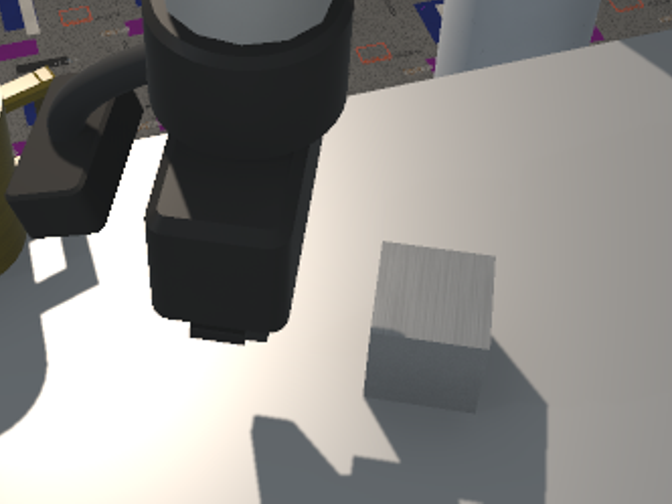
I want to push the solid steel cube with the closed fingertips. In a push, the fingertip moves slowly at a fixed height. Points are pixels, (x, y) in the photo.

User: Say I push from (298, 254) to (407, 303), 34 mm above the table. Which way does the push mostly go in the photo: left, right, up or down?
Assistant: right

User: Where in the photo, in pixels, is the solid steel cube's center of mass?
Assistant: (428, 327)

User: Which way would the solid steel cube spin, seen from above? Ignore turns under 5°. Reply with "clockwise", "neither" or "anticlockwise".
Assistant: neither
